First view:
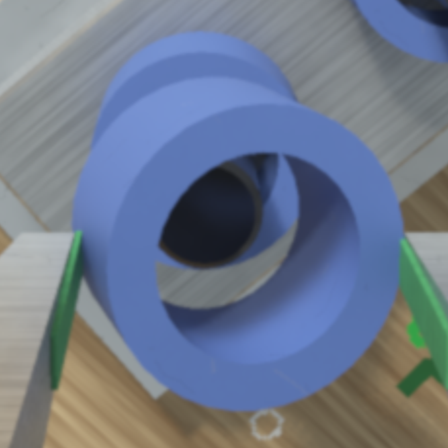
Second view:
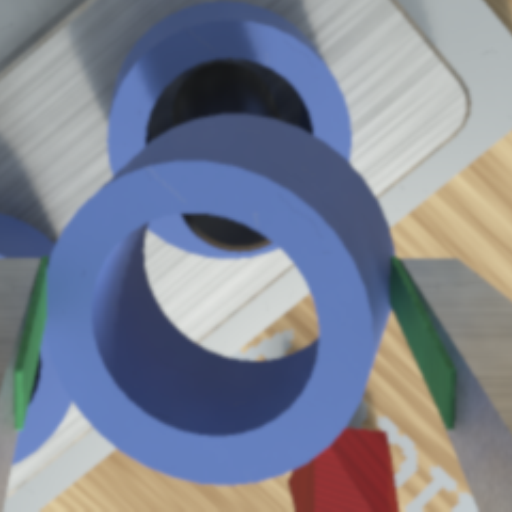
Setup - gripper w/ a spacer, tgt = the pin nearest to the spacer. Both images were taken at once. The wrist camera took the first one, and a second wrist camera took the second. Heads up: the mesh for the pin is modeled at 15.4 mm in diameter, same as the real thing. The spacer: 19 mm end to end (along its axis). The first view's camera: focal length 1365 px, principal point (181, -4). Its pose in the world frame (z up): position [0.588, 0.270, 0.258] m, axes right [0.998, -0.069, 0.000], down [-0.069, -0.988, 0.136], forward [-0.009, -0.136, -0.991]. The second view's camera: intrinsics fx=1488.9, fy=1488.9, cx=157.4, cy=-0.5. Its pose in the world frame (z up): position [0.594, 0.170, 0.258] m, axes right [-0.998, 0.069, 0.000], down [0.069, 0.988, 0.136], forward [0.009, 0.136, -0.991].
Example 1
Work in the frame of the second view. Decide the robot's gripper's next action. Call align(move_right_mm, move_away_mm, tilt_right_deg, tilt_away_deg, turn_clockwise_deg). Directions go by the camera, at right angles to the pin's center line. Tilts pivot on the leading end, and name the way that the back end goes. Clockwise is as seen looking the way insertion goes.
align(1.0, -4.0, 16, 1, 0)
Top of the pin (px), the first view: (204, 214)
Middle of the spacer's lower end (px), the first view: (208, 214)
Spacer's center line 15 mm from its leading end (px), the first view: (248, 248)
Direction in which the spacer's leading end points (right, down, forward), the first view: [-0.27, -0.09, 0.96]
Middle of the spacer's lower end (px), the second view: (244, 261)
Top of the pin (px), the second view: (240, 192)
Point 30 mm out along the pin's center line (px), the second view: (256, 272)
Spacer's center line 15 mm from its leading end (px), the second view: (212, 310)
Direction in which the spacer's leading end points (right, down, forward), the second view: [0.27, -0.17, 0.95]
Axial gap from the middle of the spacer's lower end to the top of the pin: 13.5 mm
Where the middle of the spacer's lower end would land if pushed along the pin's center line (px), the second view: (238, 226)
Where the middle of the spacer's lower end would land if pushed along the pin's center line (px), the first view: (206, 183)
